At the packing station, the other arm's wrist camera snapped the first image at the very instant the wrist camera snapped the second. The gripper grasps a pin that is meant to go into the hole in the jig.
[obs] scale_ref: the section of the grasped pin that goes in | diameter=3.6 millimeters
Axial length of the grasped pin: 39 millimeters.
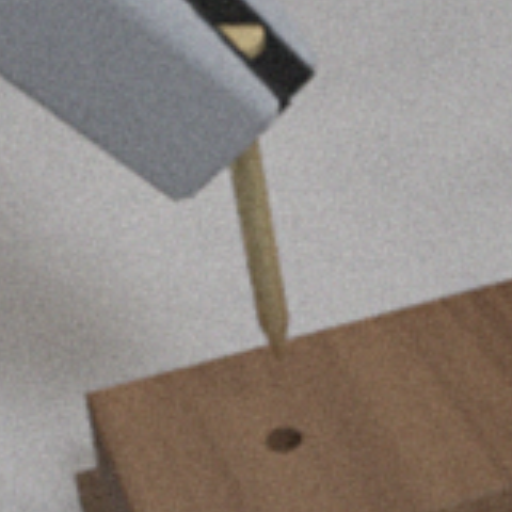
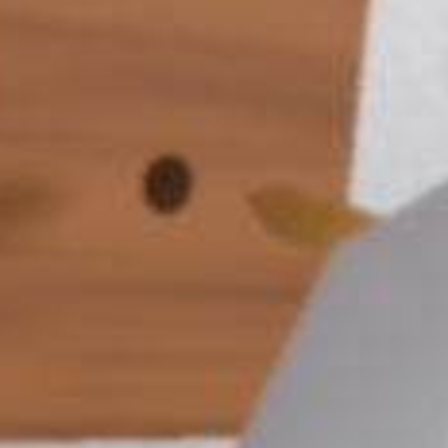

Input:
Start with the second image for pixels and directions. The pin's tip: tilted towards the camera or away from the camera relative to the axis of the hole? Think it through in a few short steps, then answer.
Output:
Tip at (247, 196)
10 mm back along its center line: (318, 222)
If it were straight, that would be at (331, 214)
The difference has a component of 9.7 px towards the camera
At about 12.5 px/mm, that's 9.7 / 12.5 = 0.8 mm
Its tail end leans asin(0.8 / 10) = 5° that way, so its tip points away from the camera
Final answer: away
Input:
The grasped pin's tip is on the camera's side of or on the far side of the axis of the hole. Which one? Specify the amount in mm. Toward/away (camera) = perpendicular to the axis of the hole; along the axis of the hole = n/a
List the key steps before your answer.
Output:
The second image: tip at (247, 196), hole at (167, 184)
The first image: tip at (280, 359), hole at (283, 439)
Let g be the gap along the axis, d the offset away from the second image's camera, and s the offset downward in the second image
s ≈ -0.4 mm
In the second image it looks 5.6 mm out along the axis: 0.52 g + 0.86 d = 5.6
In the first image it looks 8.8 mm out along the axis: 0.74 g - 0.67 d - 0.1 s = 8.8
Solving: g = 11.5 mm, d = -0.4 mm
Final answer: 0.4 mm to the camera's side
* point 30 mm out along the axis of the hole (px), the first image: (266, 225)
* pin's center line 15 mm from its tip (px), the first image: (260, 246)
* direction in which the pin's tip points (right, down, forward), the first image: [0.11, 0.84, 0.54]
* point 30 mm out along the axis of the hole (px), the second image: (414, 240)
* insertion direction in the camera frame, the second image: [-0.65, -0.05, 0.76]
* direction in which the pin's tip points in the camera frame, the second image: [-0.58, -0.10, 0.81]
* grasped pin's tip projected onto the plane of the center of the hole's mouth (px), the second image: (164, 177)
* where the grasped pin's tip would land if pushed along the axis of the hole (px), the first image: (286, 436)
